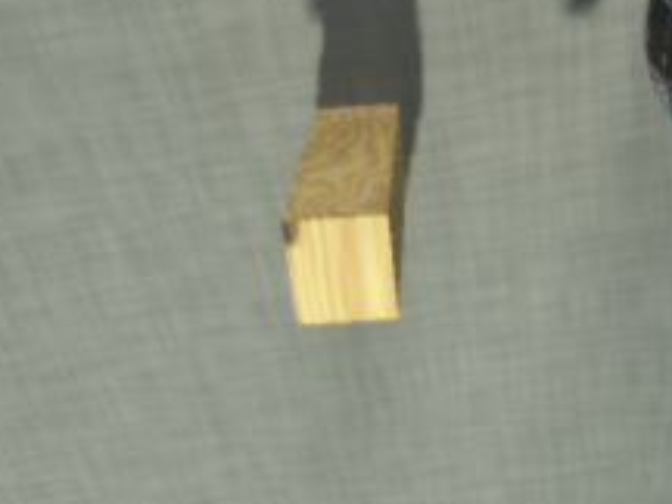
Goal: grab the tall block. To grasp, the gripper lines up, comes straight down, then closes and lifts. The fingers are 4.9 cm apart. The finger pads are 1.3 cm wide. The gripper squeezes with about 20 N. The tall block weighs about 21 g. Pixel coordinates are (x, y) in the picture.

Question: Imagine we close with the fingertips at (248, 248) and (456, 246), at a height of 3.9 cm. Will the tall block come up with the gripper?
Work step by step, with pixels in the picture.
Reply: Way in: clear.
The fingers overlap it by 3.3 cm from their tips.
Width at the pads: 2.1 cm
Once gripped, the pads press on it head-on.
Weight: about 21 g
Center of mass: (352, 203), 0.9 cm horizontally from the middle of where it's gripped
The pads can hold that.
Answer: Yes
